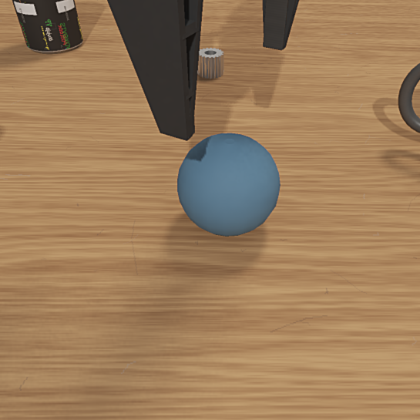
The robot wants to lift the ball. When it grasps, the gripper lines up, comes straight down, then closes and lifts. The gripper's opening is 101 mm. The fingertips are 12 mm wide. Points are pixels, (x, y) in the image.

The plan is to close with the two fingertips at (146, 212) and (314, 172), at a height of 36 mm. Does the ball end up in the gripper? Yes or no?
Yes
